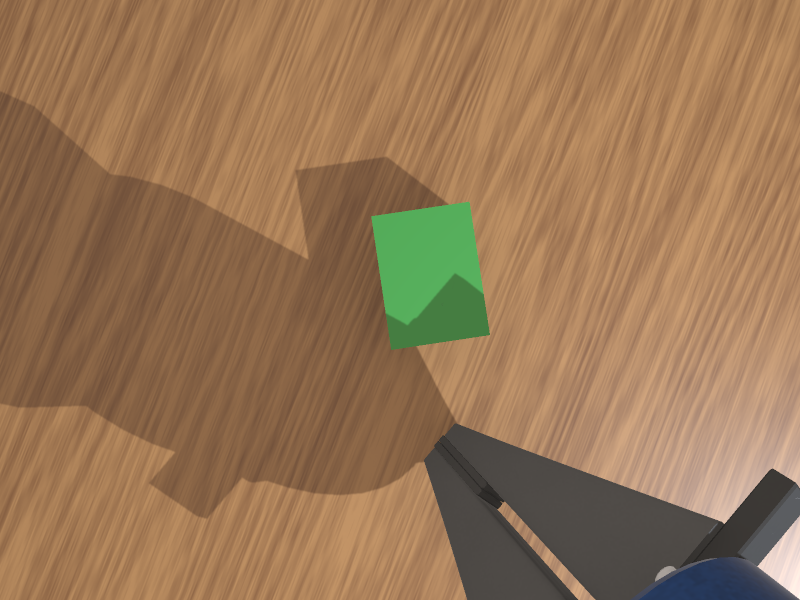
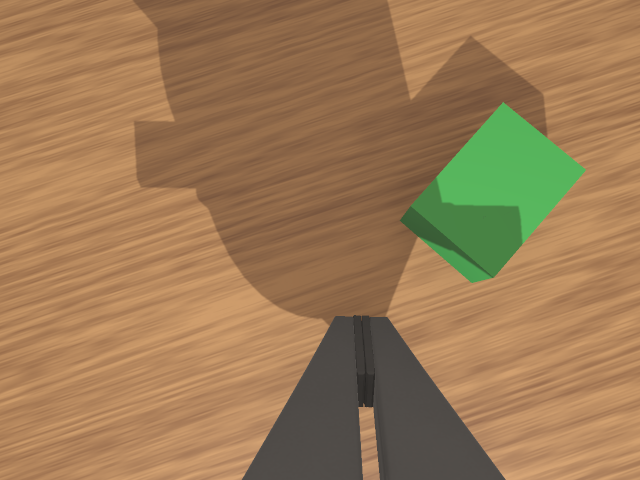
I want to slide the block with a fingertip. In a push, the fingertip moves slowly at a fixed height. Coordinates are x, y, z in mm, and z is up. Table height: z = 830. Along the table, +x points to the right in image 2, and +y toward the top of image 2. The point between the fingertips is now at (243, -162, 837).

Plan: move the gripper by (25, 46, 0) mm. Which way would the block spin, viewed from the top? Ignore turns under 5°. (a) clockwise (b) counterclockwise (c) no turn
a

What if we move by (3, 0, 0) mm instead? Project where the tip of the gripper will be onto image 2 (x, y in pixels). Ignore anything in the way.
(372, 330)
